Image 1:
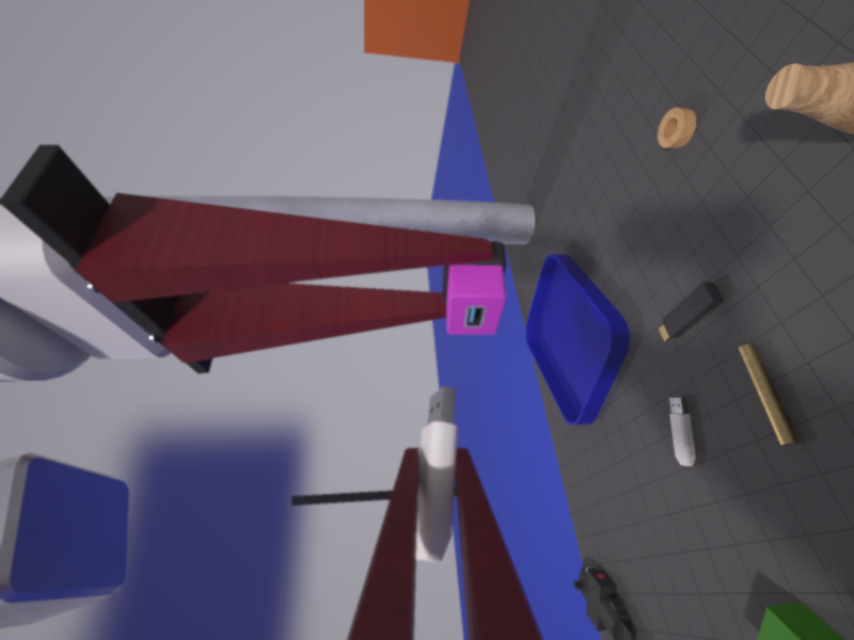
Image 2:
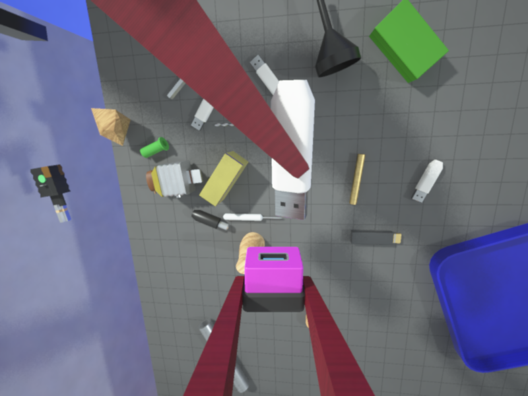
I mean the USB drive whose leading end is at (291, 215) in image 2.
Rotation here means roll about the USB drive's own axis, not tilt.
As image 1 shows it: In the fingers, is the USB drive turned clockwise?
Yes
